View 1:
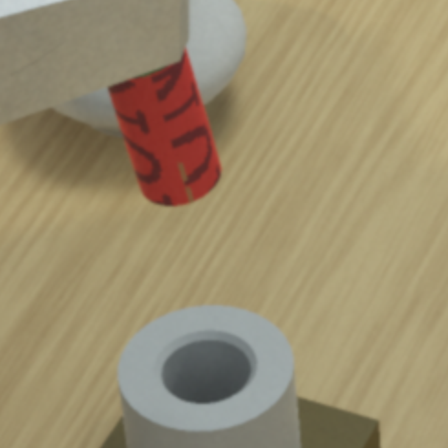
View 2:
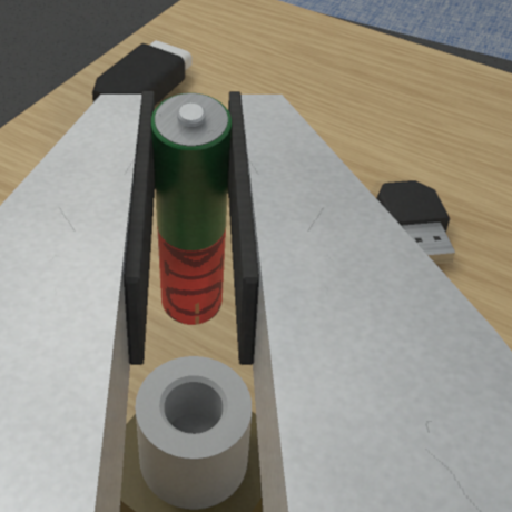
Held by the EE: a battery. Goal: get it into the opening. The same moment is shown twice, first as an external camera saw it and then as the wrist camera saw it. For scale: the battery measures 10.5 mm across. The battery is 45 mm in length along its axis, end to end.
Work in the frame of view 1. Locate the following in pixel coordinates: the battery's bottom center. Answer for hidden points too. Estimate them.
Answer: [181, 179]

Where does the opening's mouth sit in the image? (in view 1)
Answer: [205, 366]

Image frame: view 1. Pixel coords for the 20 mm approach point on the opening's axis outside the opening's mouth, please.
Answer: [193, 254]

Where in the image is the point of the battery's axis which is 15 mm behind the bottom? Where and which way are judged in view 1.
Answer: [153, 90]

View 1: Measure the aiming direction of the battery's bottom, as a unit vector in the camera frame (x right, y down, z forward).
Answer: [0.20, 0.75, 0.62]

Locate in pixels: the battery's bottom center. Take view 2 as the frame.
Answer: [191, 299]

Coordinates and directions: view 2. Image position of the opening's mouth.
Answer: [193, 404]

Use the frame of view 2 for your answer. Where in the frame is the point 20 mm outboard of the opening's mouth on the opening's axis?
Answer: [193, 341]

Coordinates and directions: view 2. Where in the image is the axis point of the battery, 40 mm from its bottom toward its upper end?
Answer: [191, 139]

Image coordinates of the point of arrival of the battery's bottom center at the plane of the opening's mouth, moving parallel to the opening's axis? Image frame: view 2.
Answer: [191, 406]

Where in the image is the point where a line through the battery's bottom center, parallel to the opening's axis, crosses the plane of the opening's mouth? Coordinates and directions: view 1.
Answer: [201, 365]

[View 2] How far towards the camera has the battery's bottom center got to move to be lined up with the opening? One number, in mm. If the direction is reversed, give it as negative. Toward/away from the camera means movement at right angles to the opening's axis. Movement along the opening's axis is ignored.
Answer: -0.5

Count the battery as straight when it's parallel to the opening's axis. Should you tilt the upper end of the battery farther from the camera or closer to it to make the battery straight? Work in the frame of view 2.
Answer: farther

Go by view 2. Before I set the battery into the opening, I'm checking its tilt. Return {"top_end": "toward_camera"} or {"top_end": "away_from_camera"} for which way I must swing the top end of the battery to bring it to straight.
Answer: {"top_end": "away_from_camera"}

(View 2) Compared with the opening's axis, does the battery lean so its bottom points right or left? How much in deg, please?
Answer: 0°

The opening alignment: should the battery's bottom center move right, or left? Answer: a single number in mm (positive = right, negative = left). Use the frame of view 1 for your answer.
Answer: 0.6

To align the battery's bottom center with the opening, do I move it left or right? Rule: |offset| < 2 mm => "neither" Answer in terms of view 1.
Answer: neither
